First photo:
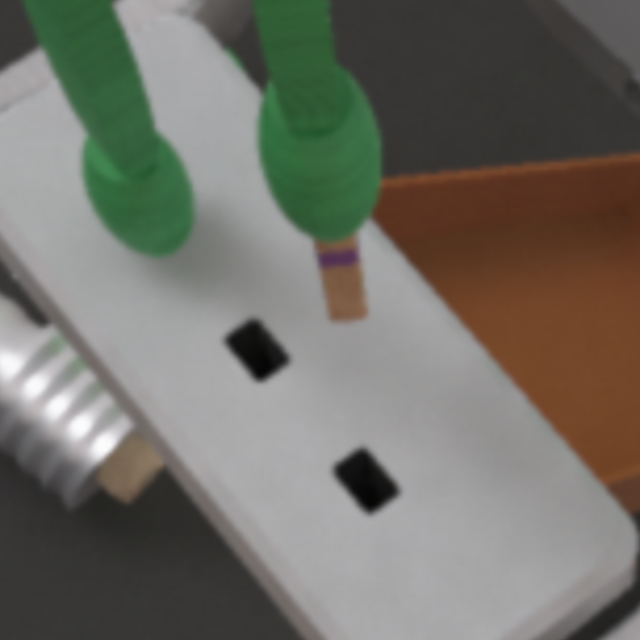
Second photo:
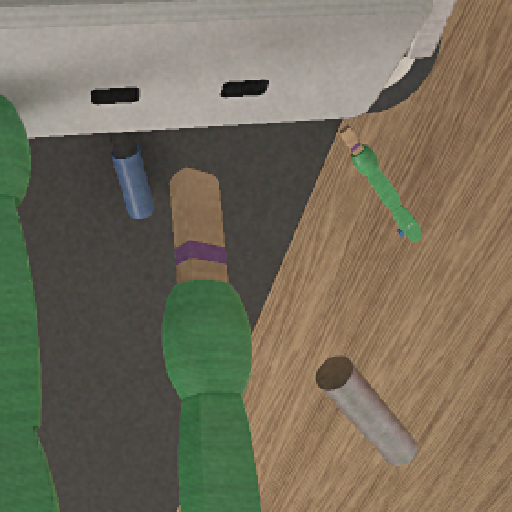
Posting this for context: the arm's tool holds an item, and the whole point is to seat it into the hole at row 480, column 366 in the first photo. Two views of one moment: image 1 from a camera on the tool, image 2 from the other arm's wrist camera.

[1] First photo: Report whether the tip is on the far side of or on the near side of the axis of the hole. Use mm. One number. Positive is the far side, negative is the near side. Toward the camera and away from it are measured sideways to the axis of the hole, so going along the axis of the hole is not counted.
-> 11
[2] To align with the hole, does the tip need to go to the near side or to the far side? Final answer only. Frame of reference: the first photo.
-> near side
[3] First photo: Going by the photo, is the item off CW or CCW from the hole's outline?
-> It's off 31° CW.
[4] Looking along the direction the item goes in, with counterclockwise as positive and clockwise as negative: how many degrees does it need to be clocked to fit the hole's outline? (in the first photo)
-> 31°
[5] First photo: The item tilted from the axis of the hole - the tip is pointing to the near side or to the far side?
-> near side
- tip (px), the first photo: x=346, y=299
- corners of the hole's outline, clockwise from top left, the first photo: x=327, y=469, x=363, y=443, x=404, y=492, x=368, y=518
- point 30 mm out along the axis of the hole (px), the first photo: x=331, y=328
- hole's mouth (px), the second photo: x=244, y=88
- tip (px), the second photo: x=193, y=175
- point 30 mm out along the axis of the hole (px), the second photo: x=277, y=310
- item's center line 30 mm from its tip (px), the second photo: x=213, y=422
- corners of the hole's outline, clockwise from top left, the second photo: x=223, y=82, x=270, y=79, x=264, y=95, x=219, y=97
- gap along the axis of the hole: 14 mm
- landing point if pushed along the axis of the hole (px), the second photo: x=179, y=66
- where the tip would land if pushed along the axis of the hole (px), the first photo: x=361, y=371
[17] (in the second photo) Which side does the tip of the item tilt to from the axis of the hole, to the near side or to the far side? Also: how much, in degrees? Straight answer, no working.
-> far side, 3 deg
